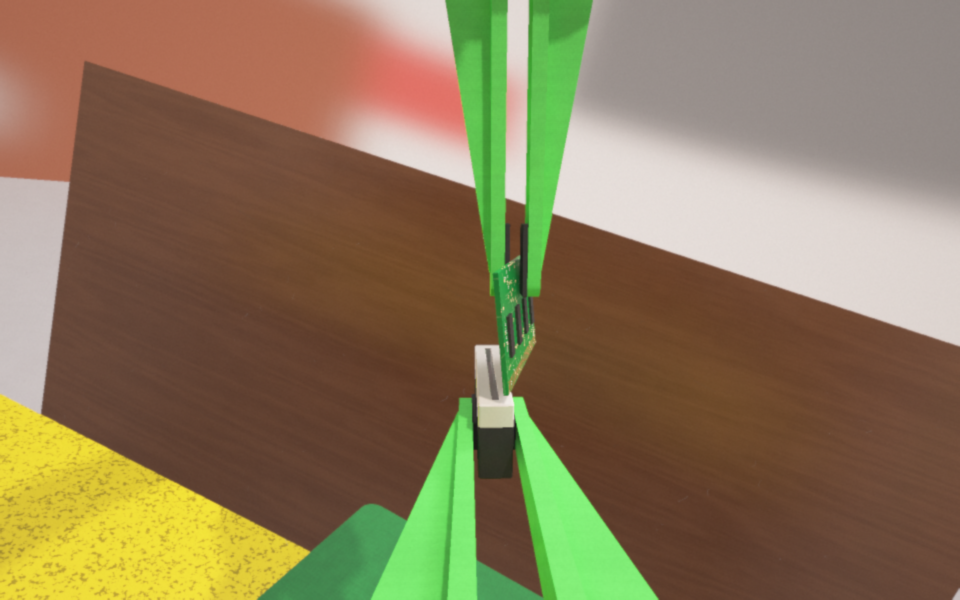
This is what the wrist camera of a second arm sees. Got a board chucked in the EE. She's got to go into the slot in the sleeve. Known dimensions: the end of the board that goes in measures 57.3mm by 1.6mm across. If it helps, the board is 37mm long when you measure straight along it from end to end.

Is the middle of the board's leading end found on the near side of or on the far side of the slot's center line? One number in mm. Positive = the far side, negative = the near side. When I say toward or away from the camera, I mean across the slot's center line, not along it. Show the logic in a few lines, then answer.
Leading end at [521, 365], slot at [491, 369]
Gap along the axis ≈ 3.4 mm
Pushed straight in, it lands at [521, 375]
Its miss has a component of 4.6 px to the near side
Scale that way ≈ 0.9 px/mm
Offset = 4.6 / 0.9 = 5.1 mm
Answer: -5.1
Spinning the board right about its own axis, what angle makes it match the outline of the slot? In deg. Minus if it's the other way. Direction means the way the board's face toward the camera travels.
15
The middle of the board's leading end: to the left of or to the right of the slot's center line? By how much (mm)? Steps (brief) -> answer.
Leading end at [521, 365], slot at [491, 369]
Gap along the axis ≈ 3.4 mm
Pushed straight in, it lands at [521, 375]
Its miss has a component of 30.7 px right
Scale that way ≈ 2.83 px/mm
Offset = 30.7 / 2.83 = 10.8 mm
Answer: right, 10.8 mm
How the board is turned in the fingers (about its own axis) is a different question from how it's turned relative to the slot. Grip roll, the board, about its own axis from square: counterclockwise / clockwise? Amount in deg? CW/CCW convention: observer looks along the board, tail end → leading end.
clockwise, 15°
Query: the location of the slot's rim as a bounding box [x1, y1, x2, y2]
[485, 348, 499, 399]
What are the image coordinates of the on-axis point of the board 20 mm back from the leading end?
[517, 309]
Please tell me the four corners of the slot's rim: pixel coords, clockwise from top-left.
[485, 348], [490, 348], [499, 399], [491, 399]
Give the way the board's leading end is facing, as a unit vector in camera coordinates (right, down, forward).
[0.09, 0.98, 0.17]
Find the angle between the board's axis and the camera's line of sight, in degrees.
72°
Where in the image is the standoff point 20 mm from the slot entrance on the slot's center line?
[491, 315]
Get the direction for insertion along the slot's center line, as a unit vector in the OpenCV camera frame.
[-0.01, 0.98, 0.18]
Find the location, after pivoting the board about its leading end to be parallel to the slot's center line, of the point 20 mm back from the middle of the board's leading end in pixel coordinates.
[523, 309]
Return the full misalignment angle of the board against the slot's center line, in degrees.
6°
